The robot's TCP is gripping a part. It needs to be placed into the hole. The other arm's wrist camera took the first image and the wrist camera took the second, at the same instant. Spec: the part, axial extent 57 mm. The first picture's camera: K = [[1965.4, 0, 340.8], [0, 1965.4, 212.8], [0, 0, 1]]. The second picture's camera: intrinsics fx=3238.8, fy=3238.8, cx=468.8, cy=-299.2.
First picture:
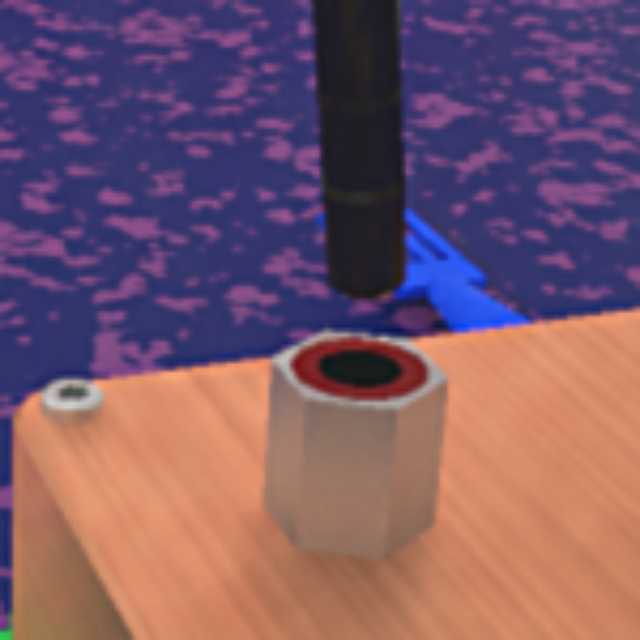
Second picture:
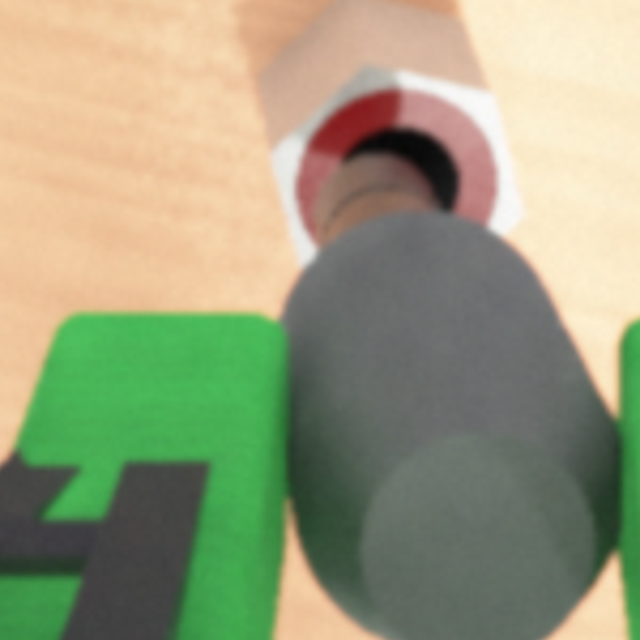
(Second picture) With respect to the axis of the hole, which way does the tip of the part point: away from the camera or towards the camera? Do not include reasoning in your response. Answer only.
away
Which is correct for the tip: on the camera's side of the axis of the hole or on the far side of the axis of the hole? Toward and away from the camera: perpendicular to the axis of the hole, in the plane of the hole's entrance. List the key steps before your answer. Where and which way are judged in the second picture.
The second picture: tip at (374, 212), hole at (397, 185)
The first picture: tip at (367, 286), hole at (360, 368)
Let g be the gap along the axis, d the offset away from the second picture's camera, and s the offset to the right in the second picture
s ≈ -1.5 mm
In the second picture it looks 1.0 mm out along the axis: 0.36 g + 0.93 d + 0.01 s = 1.0
In the first picture it looks 6.4 mm out along the axis: 0.9 g + 0.37 d + 0.25 s = 6.4
Solving: g = 8.4 mm, d = -2.2 mm
=> camera's side
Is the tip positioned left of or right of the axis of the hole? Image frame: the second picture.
left
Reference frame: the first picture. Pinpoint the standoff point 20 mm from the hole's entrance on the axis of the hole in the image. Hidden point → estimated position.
(378, 134)
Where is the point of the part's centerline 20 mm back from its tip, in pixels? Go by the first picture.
(357, 50)
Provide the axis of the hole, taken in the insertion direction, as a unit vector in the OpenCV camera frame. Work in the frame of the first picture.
[-0.07, 0.93, 0.37]
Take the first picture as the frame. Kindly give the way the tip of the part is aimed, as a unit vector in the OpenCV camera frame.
[0.04, 0.87, 0.49]
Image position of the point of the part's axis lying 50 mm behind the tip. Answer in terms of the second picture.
(460, 489)
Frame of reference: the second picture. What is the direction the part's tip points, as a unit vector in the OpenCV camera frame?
[-0.09, -0.04, 0.99]
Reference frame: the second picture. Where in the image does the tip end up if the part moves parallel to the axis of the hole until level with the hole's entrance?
(360, 156)
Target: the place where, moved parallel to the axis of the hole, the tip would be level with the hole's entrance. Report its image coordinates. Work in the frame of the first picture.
(359, 383)
